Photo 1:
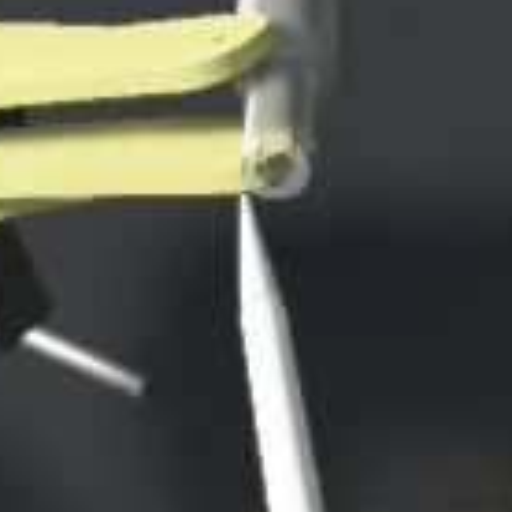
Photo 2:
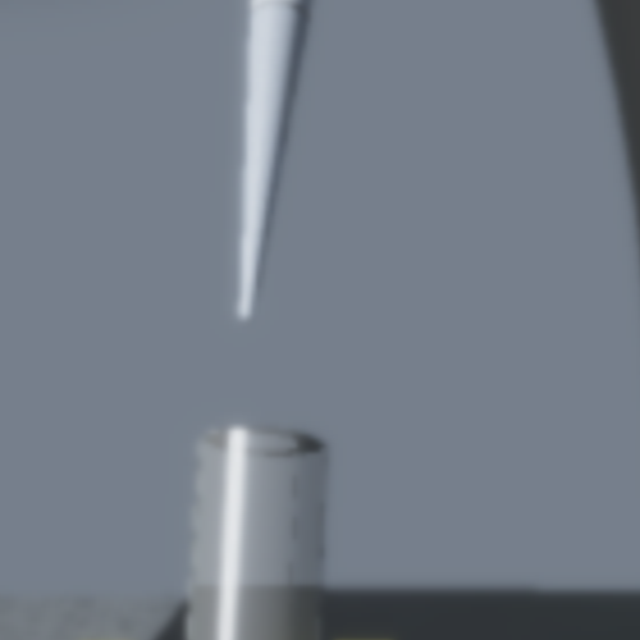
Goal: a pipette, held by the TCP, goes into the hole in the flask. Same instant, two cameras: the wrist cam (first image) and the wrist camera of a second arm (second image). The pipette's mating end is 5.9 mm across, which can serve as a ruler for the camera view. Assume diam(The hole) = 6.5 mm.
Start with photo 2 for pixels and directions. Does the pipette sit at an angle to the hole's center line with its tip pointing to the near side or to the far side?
near side
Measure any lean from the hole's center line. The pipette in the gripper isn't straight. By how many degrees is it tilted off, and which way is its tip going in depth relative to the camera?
7°, tip toward the camera
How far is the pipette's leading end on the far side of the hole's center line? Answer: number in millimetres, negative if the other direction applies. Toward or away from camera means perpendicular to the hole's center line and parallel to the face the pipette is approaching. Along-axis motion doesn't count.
-4.3
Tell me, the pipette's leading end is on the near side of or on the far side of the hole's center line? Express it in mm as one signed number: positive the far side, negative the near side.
-4.3
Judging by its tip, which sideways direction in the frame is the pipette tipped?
Left
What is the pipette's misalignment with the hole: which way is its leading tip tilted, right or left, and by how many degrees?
Left, 2 degrees
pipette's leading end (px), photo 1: (244, 197)
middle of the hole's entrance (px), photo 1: (275, 169)
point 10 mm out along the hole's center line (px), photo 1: (273, 198)
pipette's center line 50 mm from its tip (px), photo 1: (274, 380)
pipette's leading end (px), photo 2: (246, 319)
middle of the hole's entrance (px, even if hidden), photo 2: (264, 441)
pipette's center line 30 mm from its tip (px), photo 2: (276, 52)
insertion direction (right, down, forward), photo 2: [-0.05, 0.99, -0.16]
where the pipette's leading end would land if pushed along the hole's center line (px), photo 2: (240, 429)
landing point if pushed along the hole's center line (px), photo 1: (247, 166)
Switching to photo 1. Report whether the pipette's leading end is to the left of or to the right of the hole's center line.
left
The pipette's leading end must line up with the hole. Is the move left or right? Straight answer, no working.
right
